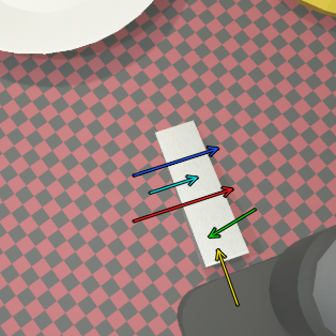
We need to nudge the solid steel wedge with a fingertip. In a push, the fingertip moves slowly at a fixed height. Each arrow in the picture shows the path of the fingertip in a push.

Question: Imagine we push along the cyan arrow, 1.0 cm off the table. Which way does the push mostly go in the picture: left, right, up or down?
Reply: right

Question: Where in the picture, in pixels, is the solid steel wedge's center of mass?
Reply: [205, 209]

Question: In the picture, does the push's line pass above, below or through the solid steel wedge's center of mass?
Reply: Above it

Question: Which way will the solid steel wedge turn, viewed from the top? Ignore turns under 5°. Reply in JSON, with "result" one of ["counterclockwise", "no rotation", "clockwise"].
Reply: {"result": "clockwise"}
